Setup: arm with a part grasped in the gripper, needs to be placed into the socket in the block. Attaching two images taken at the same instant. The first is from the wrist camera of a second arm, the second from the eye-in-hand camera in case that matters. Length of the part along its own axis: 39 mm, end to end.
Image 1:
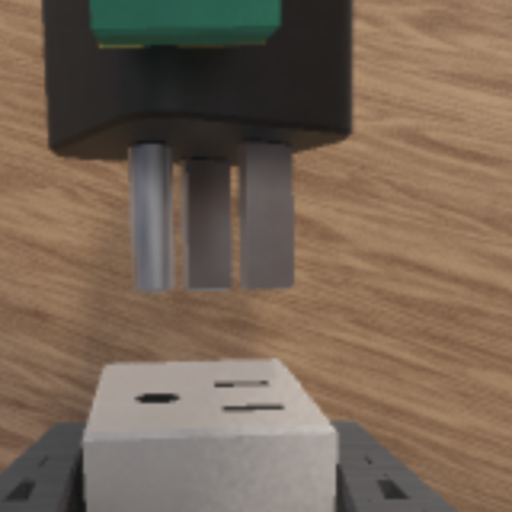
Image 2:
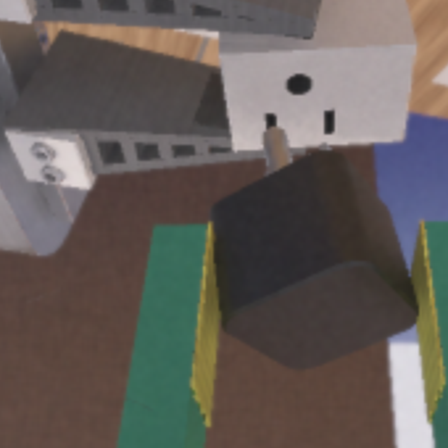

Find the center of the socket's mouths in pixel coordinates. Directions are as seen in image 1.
[205, 396]
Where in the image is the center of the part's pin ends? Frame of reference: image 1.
[198, 291]
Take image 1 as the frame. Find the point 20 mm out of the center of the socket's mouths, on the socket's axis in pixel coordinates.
[202, 229]
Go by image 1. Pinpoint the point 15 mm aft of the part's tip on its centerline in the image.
[196, 156]
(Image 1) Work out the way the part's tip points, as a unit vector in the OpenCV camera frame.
[0.02, 0.99, 0.15]
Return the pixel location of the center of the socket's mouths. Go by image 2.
[299, 106]
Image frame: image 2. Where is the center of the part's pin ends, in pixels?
[289, 150]
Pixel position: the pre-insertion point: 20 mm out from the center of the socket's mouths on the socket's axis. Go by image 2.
[306, 178]
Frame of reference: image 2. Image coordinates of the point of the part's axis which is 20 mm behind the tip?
[306, 231]
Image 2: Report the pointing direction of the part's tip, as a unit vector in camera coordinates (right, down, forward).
[-0.18, -0.80, 0.57]
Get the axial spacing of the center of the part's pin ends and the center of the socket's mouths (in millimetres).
13.2
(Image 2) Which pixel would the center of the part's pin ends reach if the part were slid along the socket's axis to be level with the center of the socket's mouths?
[286, 104]
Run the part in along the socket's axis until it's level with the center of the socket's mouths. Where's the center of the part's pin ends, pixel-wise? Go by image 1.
[201, 402]
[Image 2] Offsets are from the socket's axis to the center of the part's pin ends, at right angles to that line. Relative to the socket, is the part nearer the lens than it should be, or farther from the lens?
Nearer
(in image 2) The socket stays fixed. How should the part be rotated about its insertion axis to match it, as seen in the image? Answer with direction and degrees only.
clockwise 28.2 degrees
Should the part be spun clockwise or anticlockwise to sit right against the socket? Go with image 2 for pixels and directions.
clockwise
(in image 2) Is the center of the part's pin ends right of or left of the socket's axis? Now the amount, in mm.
2.9 mm left
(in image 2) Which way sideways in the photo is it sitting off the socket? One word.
left
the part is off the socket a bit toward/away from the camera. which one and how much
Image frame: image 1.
toward, 2.9 mm
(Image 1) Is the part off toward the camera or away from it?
toward
